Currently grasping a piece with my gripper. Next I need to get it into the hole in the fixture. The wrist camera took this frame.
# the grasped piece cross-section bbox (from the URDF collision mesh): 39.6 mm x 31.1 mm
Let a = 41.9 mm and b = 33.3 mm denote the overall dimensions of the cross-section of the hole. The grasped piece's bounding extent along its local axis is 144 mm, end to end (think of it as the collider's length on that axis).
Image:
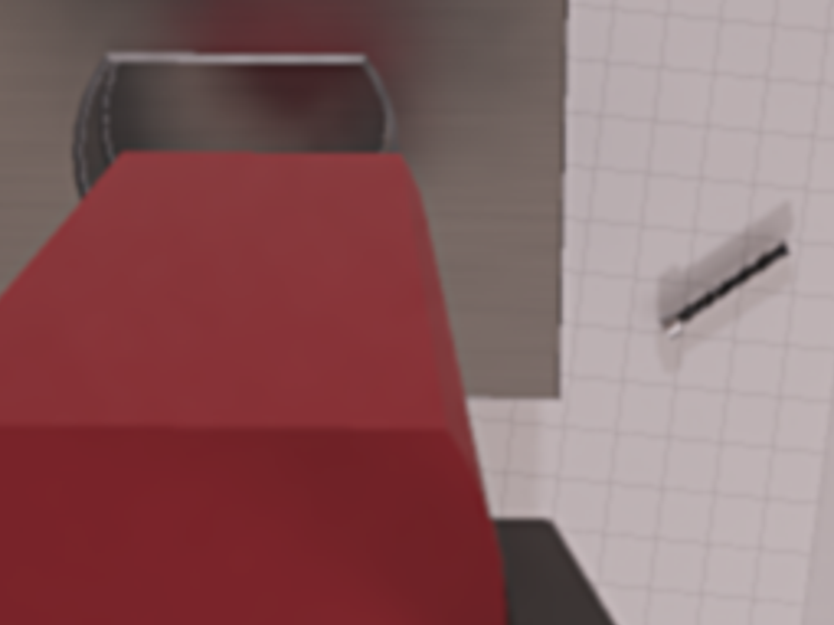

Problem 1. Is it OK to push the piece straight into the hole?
No. Move the piece 5 mm left and 5 mm up in the image. Then slide it straight in.
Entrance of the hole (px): (235, 154)
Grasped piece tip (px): (261, 248)
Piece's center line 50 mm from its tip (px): (241, 325)
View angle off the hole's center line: 8°
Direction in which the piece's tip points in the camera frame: [0.00, -0.11, 0.99]
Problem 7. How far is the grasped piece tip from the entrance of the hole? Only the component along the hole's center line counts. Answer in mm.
Unclear when looking along the axis: about 18 to 51 mm. A side view would settle it.
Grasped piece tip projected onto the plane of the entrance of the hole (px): (271, 192)
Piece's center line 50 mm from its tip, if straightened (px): (244, 341)
